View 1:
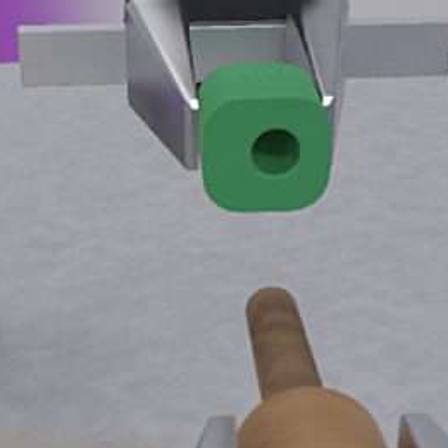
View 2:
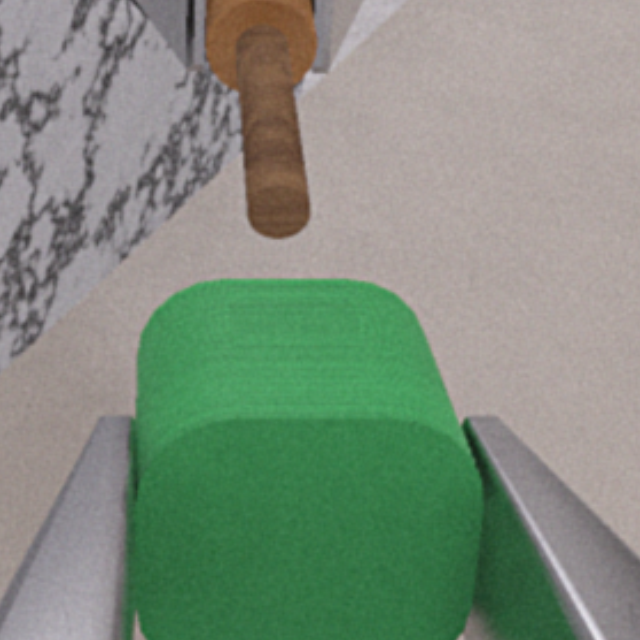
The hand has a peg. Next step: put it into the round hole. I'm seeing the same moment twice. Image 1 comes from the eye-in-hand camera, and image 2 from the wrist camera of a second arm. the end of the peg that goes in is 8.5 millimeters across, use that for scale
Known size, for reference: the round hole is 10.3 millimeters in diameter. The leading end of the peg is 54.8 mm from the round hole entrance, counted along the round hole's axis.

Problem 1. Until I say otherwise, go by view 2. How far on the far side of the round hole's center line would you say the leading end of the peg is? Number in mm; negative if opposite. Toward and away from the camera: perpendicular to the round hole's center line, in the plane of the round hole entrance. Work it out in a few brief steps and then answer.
View 2: tip at [279, 212], round hole at [259, 394]
View 1: tip at [271, 311], round hole at [276, 153]
Let g be the gap along the axis, d the offset away from view 2's camera, and s the offset to the right in view 2
s ≈ 5.7 mm
In view 2 it looks 23.0 mm out along the axis: 0.52 g - 0.85 d + 0.04 s = 23.0
In view 1 it looks 24.0 mm out along the axis: 0.38 g + 0.81 d - 0.45 s = 24.0
Solving: g = 55.1 mm, d = 6.9 mm
Final answer: 6.9

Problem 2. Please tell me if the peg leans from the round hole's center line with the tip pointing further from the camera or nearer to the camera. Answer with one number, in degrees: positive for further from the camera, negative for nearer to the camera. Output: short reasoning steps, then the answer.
Tip at [279, 212]
50 mm back along its center line: [261, 42]
If it were straight, that would be at [251, 90]
The difference has a component of 45.9 px nearer to the camera
At about 5.86 px/mm, that's 45.9 / 5.86 = 7.8 mm
Its rear end leans asin(7.8 / 50) = 9° that way, so its tip points further from the camera
Final answer: 9

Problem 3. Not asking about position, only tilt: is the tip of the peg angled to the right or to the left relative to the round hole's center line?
Left

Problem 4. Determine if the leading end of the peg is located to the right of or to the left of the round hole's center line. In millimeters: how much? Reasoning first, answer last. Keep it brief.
Tip at [279, 212], round hole at [259, 394]
Gap along the axis ≈ 54.8 mm
Pushed straight in, it lands at [330, 445]
Its miss has a component of 60.5 px to the right
Scale that way ≈ 10.62 px/mm
Offset = 60.5 / 10.62 = 5.7 mm
Final answer: Right, 5.7 mm
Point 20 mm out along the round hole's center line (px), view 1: [288, 192]
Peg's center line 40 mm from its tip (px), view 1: [299, 423]
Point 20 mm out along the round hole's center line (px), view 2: [245, 296]
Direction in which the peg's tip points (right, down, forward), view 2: [-0.02, 0.55, -0.84]
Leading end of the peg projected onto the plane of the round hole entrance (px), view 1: [242, 179]
